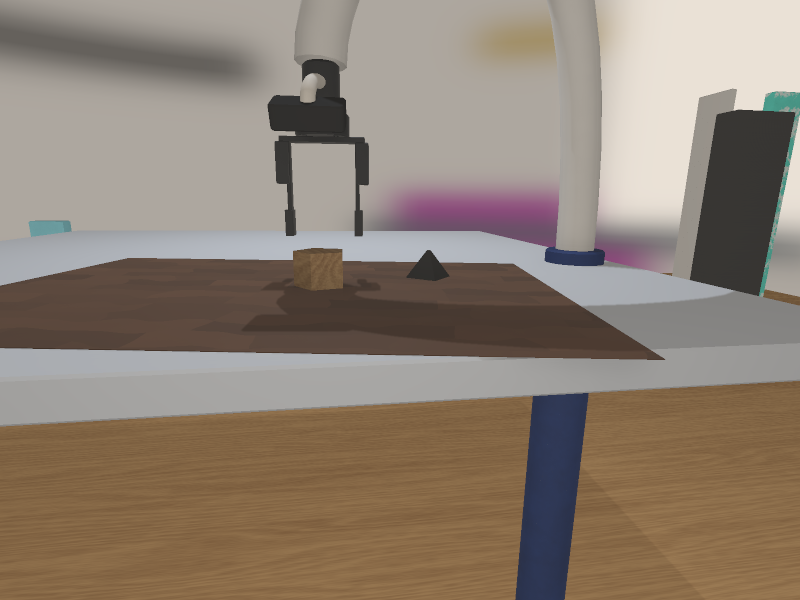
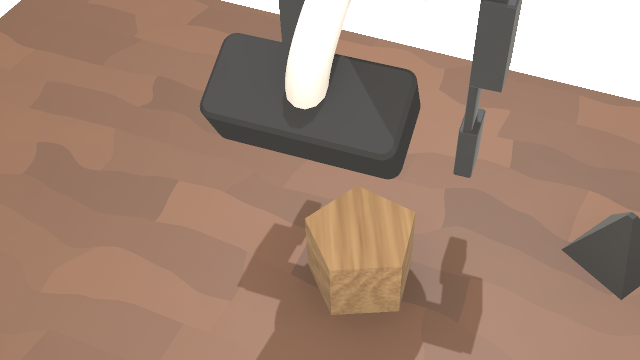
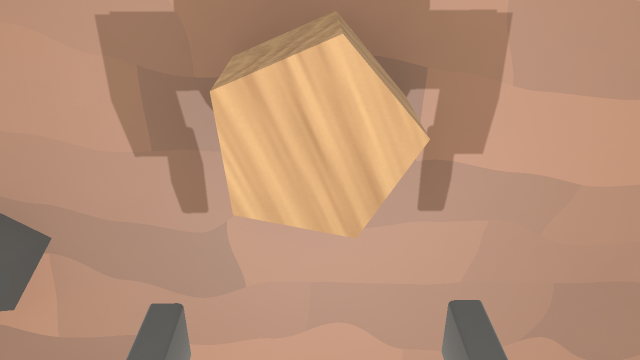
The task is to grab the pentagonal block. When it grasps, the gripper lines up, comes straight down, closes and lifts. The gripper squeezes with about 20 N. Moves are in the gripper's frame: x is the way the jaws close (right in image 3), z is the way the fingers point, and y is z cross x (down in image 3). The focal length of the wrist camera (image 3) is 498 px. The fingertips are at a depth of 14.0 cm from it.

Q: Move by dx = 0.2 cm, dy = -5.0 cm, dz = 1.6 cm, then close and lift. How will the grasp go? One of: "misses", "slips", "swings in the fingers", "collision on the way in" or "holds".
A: holds

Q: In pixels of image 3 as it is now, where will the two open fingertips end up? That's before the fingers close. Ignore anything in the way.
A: (188, 144) and (458, 142)

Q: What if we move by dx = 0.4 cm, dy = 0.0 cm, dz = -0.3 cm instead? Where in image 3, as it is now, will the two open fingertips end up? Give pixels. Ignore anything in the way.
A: (200, 337) and (461, 334)

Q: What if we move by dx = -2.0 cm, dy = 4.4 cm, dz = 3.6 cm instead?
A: (171, 352) and (359, 349)

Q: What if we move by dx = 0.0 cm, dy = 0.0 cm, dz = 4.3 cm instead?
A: (214, 245) and (416, 243)

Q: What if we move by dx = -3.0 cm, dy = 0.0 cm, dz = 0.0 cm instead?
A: (79, 332) and (338, 329)

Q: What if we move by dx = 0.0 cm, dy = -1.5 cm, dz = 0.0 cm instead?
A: (181, 288) and (450, 286)
